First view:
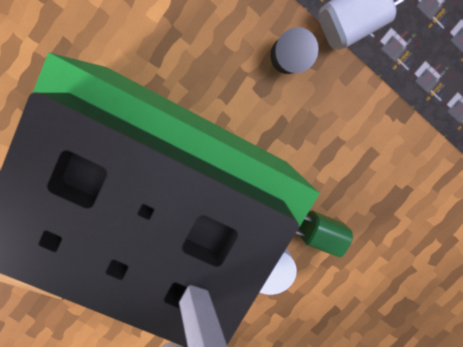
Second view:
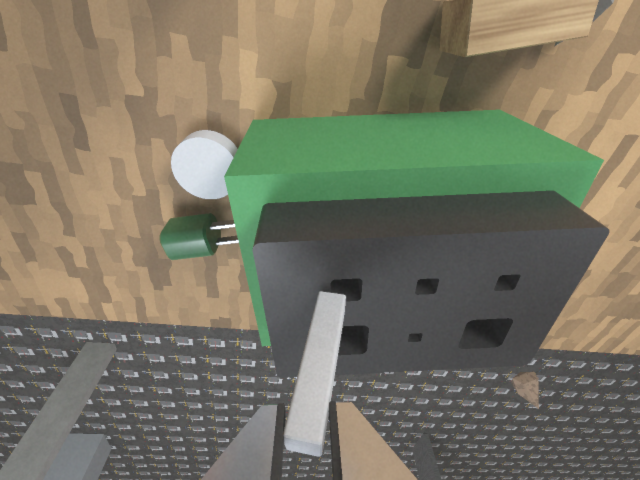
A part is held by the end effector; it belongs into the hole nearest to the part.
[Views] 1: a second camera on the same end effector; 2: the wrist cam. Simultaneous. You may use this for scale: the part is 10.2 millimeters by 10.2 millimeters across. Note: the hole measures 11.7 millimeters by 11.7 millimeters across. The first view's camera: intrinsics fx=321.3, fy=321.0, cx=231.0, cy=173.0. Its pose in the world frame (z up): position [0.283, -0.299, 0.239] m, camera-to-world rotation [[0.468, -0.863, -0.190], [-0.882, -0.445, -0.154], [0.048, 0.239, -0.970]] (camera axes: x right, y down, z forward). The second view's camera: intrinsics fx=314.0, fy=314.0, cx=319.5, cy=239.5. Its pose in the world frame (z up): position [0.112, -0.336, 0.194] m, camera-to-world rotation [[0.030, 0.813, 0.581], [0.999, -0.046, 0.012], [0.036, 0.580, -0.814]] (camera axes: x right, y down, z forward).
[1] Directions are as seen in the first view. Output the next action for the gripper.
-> Tilt the part's rear end 14 degrees left, pivoting on its tip. Move the part 6 mm left and 2 mm away from the camera. Then slide it straight in.
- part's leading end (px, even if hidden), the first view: [193, 296]
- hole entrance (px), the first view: [179, 296]
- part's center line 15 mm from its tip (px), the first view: [200, 319]
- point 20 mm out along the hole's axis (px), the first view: [174, 327]
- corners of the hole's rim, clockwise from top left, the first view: [173, 281], [196, 291], [185, 311], [162, 301]
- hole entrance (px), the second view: [346, 290]
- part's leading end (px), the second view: [332, 301]
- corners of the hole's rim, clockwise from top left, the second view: [330, 279], [362, 278], [361, 300], [330, 302]
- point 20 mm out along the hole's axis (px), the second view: [352, 334]
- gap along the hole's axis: 1 mm
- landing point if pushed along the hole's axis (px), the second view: [331, 298]
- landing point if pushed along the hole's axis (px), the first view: [194, 294]
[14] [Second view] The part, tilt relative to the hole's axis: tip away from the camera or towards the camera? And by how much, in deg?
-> 3 degrees towards
